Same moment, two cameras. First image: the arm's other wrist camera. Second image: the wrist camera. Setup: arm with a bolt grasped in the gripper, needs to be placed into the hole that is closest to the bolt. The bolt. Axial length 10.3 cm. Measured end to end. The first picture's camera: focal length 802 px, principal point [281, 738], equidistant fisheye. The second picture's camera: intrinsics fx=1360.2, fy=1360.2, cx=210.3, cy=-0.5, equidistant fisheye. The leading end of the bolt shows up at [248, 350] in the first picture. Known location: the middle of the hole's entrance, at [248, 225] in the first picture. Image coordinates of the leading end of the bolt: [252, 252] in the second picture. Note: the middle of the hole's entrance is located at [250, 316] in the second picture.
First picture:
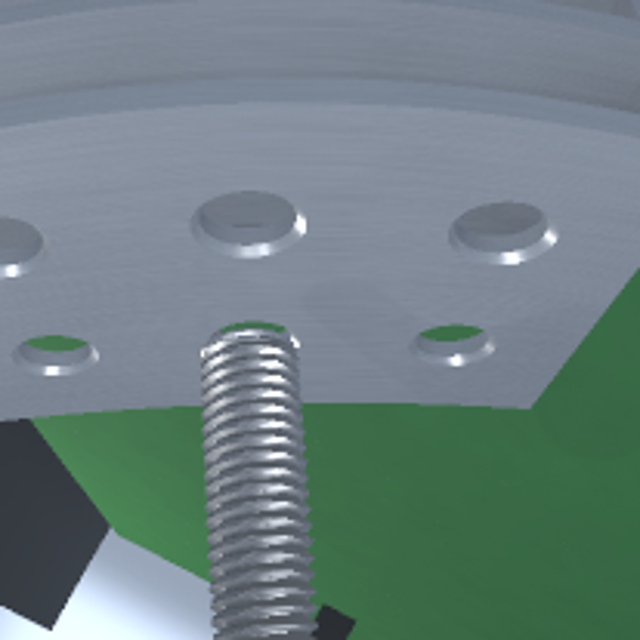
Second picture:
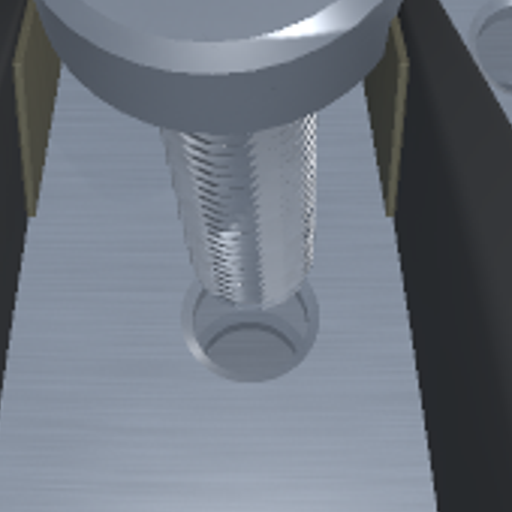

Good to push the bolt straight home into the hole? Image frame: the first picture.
Yes. It's lined up and straight, so slide it straight in.
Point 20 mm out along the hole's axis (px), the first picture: [249, 299]
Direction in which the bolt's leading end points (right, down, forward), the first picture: [-0.06, -1.00, 0.04]
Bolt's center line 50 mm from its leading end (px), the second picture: [238, 121]
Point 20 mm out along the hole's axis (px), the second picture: [250, 279]
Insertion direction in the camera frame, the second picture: [0.03, 0.52, 0.85]
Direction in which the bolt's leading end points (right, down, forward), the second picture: [0.06, 0.49, 0.87]
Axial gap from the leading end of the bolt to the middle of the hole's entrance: 32.3 mm
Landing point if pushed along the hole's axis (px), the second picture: [251, 315]
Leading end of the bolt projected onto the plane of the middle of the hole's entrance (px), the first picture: [247, 226]
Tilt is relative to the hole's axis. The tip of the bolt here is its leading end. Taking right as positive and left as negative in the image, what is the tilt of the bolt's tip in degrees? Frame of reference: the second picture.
2.0°
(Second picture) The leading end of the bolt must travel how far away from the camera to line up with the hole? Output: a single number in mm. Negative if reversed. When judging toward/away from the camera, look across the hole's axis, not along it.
-0.3
